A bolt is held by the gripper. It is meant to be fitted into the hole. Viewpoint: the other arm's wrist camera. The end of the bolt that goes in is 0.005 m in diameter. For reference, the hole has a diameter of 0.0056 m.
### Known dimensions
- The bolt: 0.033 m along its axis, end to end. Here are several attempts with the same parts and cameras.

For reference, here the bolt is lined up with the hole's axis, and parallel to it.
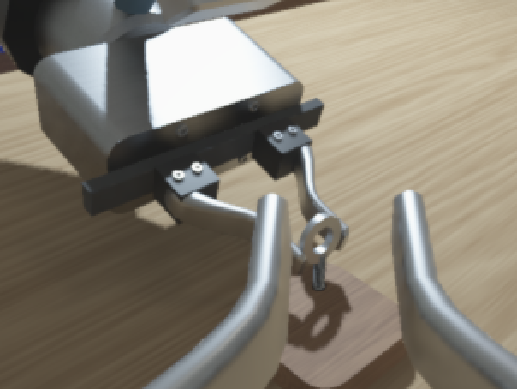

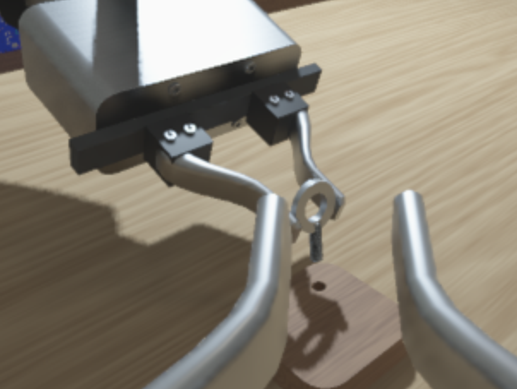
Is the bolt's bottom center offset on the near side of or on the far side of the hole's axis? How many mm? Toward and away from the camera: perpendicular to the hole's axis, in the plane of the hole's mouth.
1.3 mm to the far side
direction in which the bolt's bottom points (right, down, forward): [0.02, 0.83, 0.56]
